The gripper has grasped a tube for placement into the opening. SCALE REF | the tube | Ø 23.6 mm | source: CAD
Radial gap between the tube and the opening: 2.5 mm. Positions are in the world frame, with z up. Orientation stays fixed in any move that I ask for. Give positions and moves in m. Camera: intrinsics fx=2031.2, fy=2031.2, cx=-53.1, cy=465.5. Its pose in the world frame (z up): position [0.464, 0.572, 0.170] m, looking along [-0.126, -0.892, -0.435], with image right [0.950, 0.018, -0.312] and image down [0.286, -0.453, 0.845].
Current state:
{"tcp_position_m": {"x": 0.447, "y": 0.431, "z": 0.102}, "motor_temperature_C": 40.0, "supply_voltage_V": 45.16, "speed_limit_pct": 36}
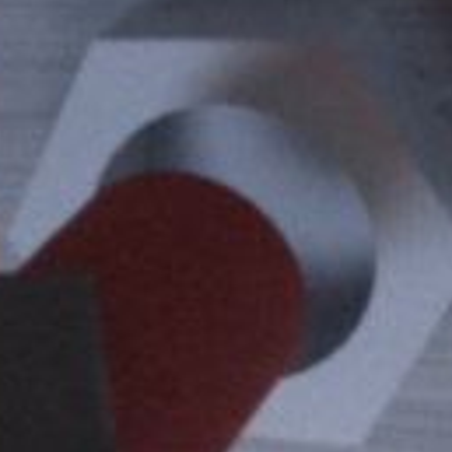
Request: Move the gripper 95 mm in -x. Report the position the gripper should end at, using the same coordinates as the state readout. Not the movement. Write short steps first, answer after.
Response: Now at {"x": 0.447, "y": 0.431, "z": 0.102}
Move by {"x": -0.095, "y": 0.000, "z": 0.000}
x: 0.447 - 0.095 = 0.352
y: 0.431 + 0.000 = 0.431
z: 0.102 + 0.000 = 0.102
=> {"x": 0.352, "y": 0.431, "z": 0.102}

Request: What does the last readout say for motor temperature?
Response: 40.0 C
